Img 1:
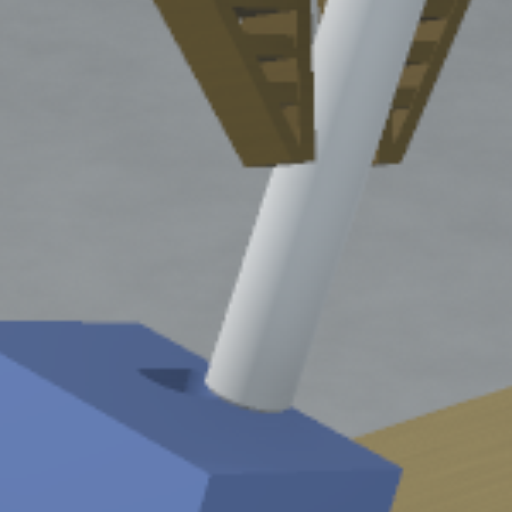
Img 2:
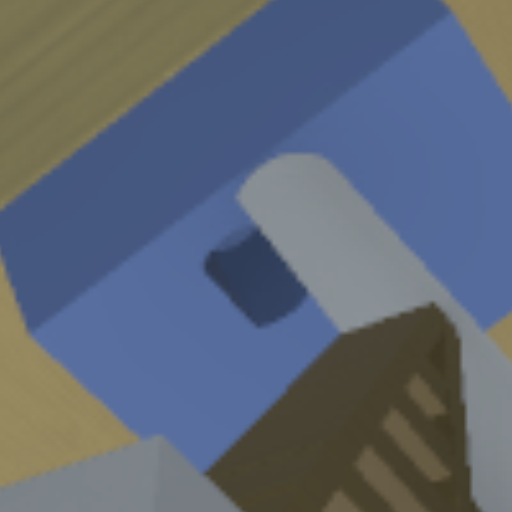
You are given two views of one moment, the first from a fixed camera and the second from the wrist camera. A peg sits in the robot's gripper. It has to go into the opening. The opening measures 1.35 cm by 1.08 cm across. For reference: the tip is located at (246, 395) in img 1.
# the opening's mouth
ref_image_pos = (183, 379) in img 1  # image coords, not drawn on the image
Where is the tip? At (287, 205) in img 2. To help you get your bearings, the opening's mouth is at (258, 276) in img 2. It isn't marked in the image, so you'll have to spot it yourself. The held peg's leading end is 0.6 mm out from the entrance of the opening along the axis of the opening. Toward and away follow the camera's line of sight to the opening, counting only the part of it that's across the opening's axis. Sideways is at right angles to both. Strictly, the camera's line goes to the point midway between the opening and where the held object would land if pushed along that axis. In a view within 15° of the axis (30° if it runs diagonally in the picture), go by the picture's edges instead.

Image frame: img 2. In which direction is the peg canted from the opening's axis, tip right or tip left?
Left

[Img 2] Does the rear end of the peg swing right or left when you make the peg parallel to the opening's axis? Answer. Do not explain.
Left

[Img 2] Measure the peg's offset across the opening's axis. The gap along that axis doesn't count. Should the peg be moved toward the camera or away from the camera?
away from the camera
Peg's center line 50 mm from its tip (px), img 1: (354, 66)
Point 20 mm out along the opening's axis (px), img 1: (221, 246)
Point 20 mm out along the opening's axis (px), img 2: (320, 381)
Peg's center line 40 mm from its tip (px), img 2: (464, 419)
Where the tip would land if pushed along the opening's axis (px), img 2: (285, 202)
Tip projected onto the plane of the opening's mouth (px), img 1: (245, 398)

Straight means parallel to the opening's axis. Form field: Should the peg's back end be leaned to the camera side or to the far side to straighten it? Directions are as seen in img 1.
The back end should be leaned 4° to the far side.

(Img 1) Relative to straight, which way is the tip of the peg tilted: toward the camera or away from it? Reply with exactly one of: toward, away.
away

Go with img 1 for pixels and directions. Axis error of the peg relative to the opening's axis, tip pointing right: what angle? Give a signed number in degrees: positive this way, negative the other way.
-2

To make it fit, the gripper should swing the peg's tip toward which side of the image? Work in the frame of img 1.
Right
